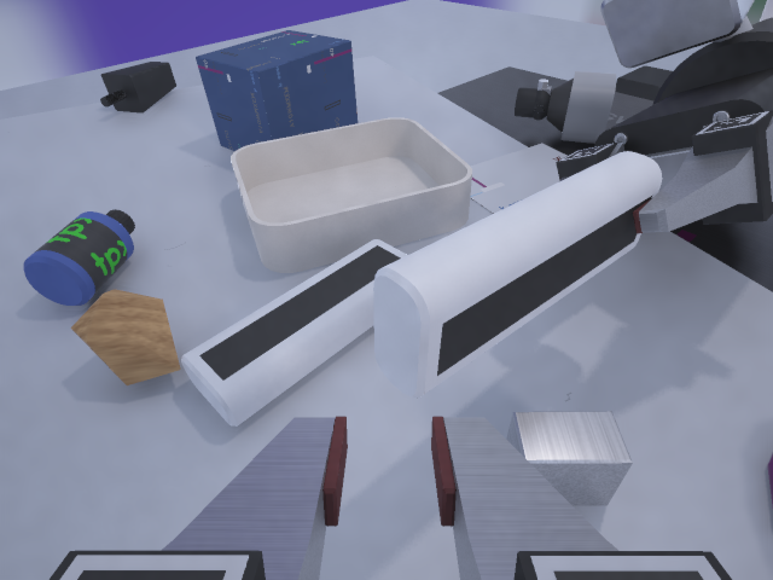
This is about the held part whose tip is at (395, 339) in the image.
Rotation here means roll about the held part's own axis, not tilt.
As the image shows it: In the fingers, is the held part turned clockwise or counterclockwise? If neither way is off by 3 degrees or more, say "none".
Clockwise
